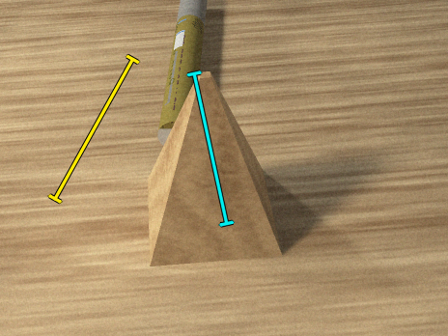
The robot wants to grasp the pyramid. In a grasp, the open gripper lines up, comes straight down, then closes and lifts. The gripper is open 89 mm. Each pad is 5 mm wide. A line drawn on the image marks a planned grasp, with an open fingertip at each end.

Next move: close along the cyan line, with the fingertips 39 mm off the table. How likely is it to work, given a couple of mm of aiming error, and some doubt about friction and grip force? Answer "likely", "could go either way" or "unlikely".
likely
